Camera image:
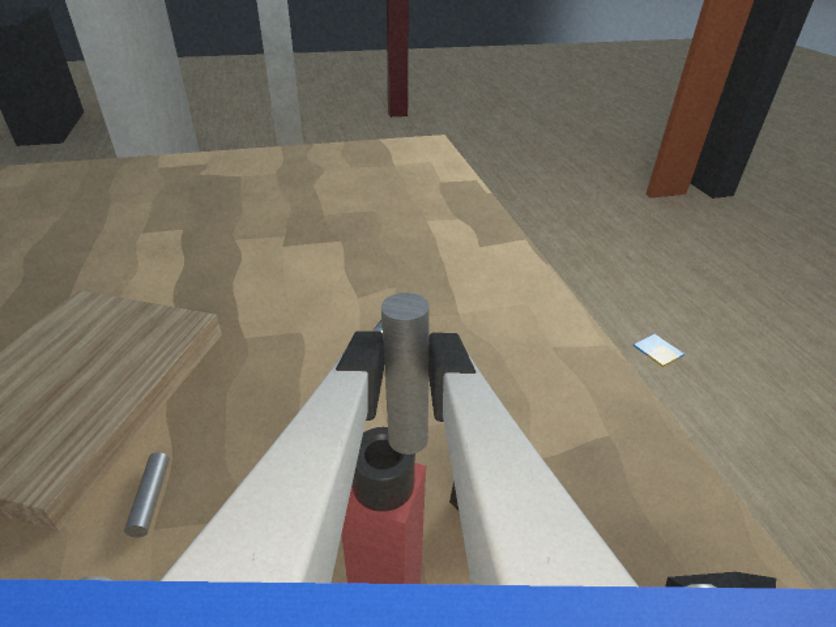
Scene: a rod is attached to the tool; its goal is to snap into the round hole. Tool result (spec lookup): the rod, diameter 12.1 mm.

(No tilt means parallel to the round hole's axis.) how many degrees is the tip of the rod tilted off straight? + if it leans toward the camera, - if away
+3°

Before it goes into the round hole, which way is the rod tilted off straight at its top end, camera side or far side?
Far side

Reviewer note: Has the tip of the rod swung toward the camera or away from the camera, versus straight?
The tip has swung 3° toward the camera.

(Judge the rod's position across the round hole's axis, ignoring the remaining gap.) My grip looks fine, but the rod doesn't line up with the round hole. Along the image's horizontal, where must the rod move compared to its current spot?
To the left of it.

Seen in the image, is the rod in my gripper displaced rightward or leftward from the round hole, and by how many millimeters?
Rightward, 8.5 mm

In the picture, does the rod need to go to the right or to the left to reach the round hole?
It needs to go to the left.

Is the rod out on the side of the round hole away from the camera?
No

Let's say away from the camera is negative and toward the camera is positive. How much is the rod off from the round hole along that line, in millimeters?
+13.7 mm

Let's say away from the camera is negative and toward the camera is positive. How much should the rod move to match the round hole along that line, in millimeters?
-13.7 mm
